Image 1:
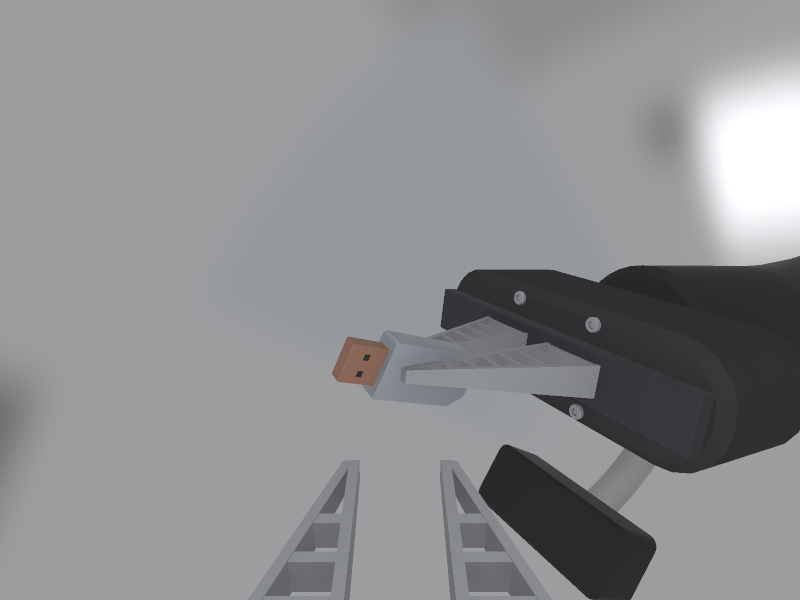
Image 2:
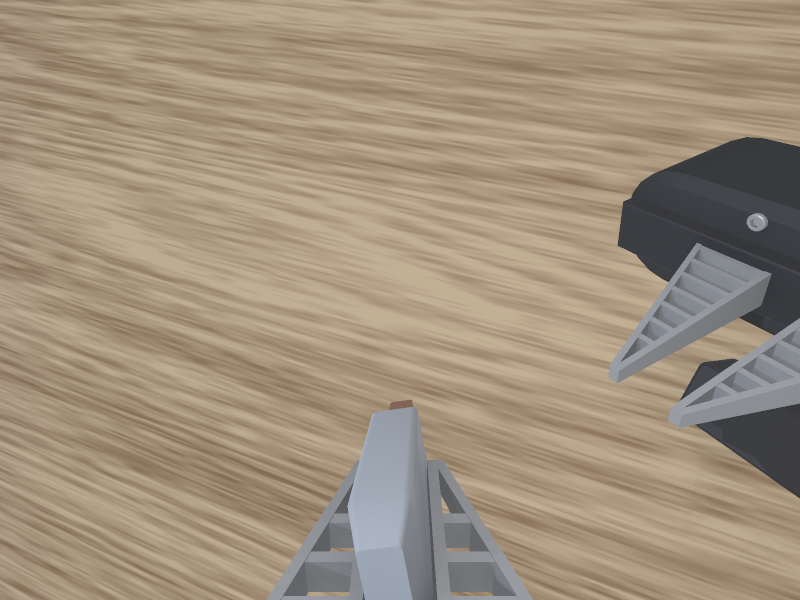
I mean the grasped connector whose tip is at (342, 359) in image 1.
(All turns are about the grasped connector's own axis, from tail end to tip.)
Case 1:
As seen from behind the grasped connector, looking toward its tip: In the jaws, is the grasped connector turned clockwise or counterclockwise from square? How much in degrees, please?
10° counterclockwise
